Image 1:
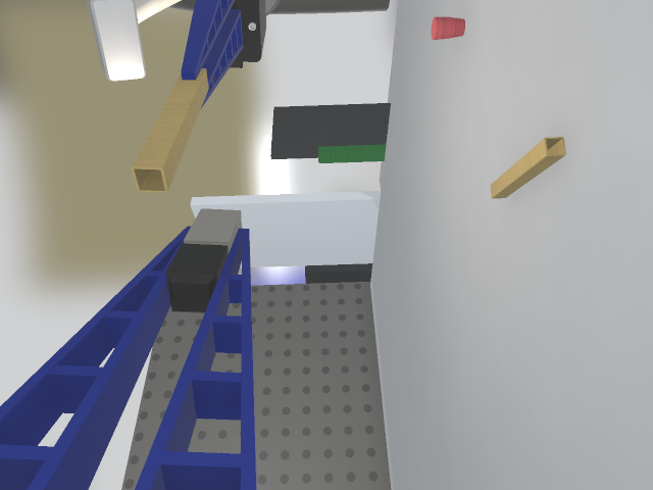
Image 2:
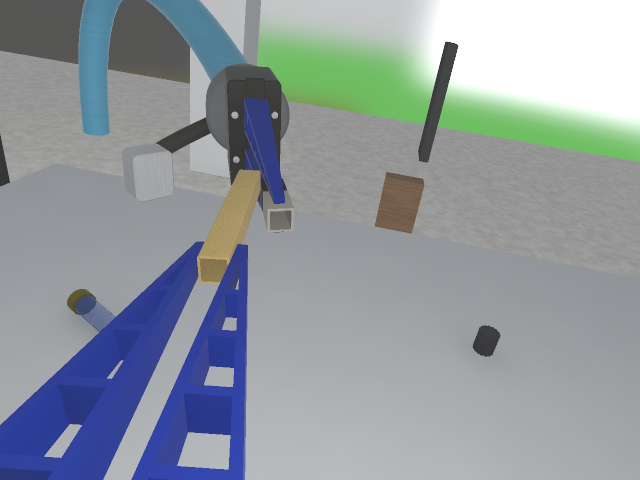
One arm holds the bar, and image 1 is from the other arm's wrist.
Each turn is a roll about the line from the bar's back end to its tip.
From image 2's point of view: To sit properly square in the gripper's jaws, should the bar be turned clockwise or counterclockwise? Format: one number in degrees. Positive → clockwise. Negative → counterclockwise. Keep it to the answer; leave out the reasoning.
0
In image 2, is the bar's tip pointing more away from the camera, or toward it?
Away
